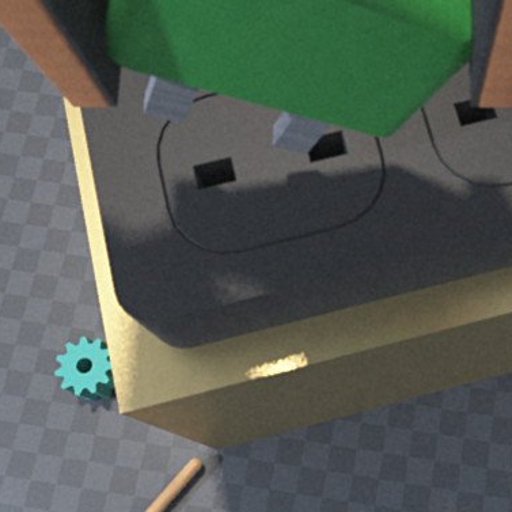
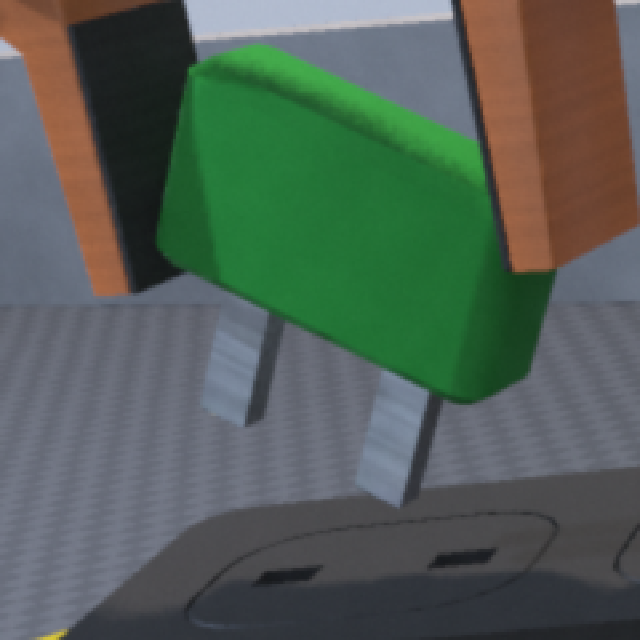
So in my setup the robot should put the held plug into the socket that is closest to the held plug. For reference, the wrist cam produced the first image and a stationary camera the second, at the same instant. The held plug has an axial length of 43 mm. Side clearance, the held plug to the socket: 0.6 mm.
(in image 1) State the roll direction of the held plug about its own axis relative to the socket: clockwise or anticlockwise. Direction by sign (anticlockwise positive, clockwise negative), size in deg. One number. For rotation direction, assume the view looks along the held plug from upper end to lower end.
-15
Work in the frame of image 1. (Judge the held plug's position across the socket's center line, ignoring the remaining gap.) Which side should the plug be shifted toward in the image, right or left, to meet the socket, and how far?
Right, 5.1 mm
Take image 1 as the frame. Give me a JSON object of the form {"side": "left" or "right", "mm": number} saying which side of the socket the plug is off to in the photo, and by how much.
{"side": "left", "mm": 5.1}
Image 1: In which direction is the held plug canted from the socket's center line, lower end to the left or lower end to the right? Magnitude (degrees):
left, 26°
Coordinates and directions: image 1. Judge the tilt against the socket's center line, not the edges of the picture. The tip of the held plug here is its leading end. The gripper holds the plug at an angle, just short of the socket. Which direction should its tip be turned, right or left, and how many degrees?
Right, 26 degrees
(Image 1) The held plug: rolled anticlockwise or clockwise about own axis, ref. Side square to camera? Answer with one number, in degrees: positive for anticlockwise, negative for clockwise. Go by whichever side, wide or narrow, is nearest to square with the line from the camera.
23
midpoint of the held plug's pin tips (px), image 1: [229, 126]
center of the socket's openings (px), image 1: [270, 159]
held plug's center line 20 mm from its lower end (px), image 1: [266, 61]
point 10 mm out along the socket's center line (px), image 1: [262, 133]
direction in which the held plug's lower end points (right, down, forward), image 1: [-0.46, 0.23, 0.86]
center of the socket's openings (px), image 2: [374, 567]
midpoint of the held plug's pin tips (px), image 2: [307, 455]
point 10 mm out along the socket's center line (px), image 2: [356, 487]
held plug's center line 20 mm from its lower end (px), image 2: [342, 305]
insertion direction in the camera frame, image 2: [0.15, 0.95, 0.28]
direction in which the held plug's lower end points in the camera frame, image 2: [-0.29, 0.85, 0.43]
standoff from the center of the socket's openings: 14.6 mm
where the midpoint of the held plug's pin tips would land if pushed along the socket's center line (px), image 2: [333, 571]
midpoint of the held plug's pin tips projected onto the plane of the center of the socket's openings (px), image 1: [244, 165]
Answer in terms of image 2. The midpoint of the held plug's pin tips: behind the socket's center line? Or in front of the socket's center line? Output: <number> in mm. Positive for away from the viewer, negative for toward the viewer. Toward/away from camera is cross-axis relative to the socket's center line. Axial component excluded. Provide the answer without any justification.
2.0
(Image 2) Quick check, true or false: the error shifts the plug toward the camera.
False
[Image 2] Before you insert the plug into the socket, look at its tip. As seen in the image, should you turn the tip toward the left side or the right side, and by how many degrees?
The right side, 22 degrees
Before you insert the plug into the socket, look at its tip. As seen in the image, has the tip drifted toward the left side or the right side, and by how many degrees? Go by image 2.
The left side, 22 degrees
